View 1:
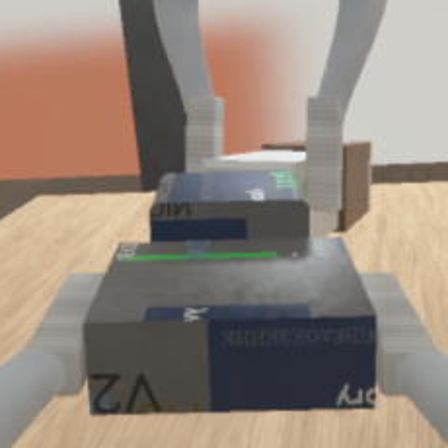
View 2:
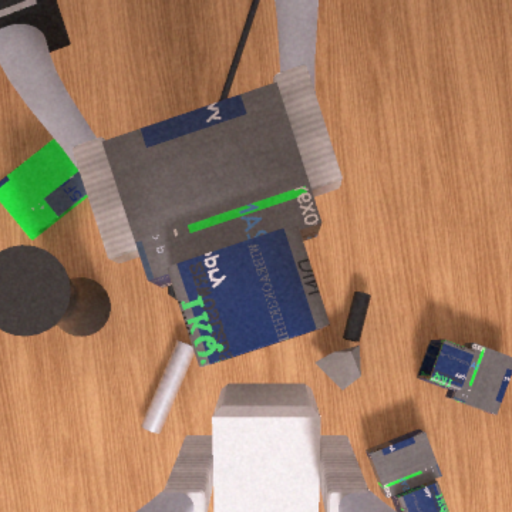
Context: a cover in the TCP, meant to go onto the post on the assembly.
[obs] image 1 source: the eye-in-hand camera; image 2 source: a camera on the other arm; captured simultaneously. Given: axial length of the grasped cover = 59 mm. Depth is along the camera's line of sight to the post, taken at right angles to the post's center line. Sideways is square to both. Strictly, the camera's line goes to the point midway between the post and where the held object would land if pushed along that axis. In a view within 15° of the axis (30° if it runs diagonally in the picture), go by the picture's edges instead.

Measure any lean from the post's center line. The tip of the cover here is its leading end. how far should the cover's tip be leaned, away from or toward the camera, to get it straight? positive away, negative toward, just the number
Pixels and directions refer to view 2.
+11°
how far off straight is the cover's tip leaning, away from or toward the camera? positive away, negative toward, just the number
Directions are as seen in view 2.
-11°
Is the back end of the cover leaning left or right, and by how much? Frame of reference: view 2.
Left, 18°
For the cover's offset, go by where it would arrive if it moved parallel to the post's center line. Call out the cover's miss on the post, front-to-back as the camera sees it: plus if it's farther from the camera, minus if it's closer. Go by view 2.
+4.9 mm
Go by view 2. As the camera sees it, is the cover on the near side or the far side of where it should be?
the far side
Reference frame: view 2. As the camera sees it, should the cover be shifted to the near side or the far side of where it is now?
the near side
